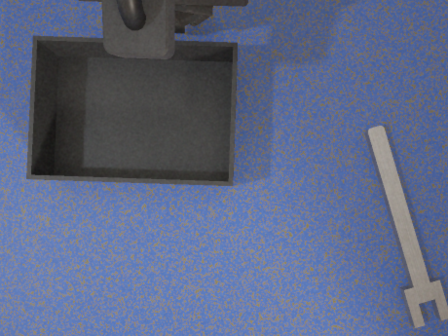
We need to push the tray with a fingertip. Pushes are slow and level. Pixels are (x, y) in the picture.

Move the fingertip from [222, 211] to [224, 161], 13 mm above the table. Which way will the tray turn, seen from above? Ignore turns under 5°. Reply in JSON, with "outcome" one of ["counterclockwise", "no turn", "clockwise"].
{"outcome": "counterclockwise"}
